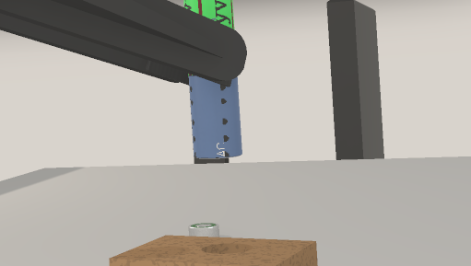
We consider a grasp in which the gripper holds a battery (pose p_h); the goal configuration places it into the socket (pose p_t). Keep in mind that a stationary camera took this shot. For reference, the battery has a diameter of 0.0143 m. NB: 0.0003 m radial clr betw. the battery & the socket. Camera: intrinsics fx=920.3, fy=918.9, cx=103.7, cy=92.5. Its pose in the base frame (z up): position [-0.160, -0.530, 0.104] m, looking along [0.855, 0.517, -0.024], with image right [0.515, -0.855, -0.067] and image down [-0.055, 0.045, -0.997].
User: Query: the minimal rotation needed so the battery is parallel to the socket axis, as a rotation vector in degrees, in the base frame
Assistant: [0, 0, 0]
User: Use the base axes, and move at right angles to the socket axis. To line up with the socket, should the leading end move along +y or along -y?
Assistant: -y
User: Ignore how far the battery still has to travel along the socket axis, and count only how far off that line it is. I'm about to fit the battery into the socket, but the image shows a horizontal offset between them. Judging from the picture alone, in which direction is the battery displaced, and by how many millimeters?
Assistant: Left, 0.9 mm.
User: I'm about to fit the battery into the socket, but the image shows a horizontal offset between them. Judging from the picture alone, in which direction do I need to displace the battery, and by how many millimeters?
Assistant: Right, 0.9 mm.
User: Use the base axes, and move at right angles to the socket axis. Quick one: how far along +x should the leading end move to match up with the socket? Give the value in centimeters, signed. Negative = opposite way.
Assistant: -0.34
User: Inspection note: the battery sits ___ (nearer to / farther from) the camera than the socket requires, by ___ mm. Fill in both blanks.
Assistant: Farther from, 4.1 mm
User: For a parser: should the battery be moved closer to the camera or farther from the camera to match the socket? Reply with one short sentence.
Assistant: It should be moved closer to the camera.
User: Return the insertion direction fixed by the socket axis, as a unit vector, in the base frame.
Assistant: [0.00, 0.00, -1.00]
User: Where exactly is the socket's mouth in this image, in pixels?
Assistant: (226, 248)
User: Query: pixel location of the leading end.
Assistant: (218, 156)
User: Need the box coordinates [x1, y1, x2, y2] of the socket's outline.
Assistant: [201, 243, 252, 253]
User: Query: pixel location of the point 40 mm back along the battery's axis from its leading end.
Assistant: (209, 21)
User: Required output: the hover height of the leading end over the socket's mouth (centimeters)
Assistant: 2.66 cm
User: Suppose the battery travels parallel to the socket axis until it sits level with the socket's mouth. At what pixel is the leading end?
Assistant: (223, 245)
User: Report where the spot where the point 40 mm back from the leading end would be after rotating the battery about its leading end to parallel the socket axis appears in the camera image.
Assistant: (209, 21)
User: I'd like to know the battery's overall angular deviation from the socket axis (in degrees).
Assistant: 0°
